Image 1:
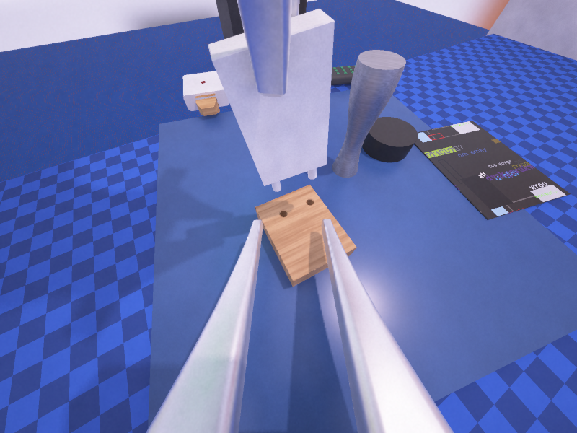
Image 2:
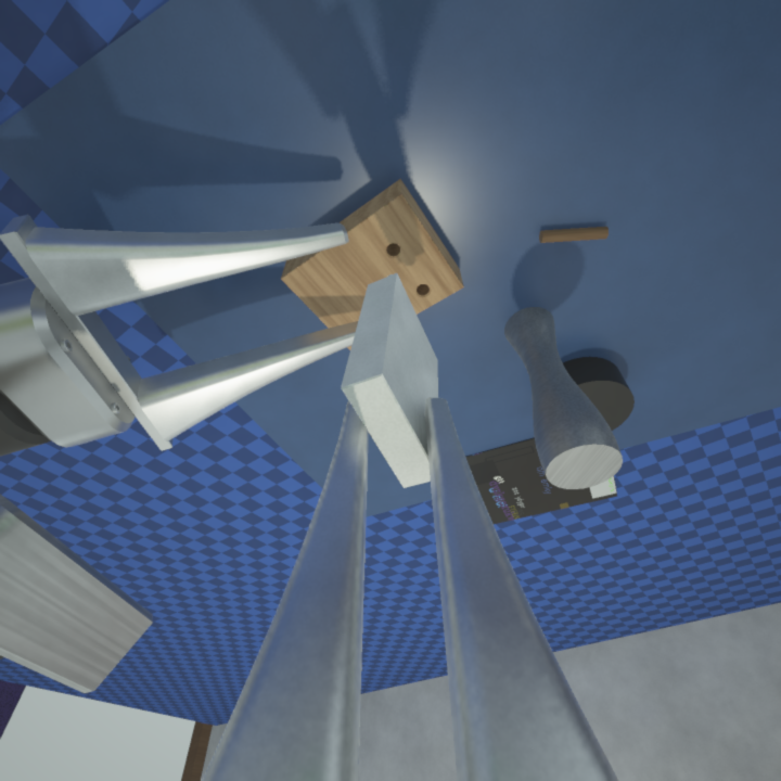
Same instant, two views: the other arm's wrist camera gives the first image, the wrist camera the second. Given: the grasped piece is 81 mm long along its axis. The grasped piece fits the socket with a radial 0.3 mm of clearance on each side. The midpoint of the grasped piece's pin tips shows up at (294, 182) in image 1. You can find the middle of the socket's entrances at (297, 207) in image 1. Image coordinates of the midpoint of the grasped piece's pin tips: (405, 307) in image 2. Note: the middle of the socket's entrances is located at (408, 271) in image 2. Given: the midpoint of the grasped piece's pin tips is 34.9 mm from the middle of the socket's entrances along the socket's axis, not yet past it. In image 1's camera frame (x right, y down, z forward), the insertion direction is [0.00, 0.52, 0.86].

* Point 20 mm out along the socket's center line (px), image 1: (298, 193)
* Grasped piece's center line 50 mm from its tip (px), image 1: (283, 117)
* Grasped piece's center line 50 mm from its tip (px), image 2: (399, 374)
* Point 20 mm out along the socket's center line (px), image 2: (410, 293)
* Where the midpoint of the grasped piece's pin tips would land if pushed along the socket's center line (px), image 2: (403, 266)
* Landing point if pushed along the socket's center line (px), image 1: (293, 209)
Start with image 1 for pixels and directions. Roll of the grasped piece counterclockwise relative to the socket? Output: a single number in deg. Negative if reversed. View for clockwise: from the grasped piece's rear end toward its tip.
-10
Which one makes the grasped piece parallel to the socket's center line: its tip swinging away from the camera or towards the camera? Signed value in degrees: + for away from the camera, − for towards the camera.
-4
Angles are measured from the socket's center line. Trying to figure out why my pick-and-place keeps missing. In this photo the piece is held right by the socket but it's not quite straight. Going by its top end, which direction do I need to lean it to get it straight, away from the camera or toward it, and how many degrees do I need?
Away from the camera, 4°
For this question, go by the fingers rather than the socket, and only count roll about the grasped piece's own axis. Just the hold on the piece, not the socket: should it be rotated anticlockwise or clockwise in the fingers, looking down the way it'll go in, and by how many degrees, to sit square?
Clockwise, 25°
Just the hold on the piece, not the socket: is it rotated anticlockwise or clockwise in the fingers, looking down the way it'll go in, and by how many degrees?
Anticlockwise, 25°
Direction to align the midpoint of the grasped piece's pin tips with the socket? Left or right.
Right
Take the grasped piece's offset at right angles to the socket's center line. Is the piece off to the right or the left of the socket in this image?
The left
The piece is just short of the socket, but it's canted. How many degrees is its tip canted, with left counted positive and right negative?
-7°
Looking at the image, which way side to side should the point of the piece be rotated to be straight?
Left
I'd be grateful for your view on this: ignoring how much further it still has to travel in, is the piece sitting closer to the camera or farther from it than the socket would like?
closer
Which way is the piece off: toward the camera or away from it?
Toward the camera, 3 mm.
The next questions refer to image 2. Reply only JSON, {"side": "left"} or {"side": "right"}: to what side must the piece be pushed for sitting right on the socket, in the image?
{"side": "right"}
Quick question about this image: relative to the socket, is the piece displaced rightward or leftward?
It's displaced leftward.
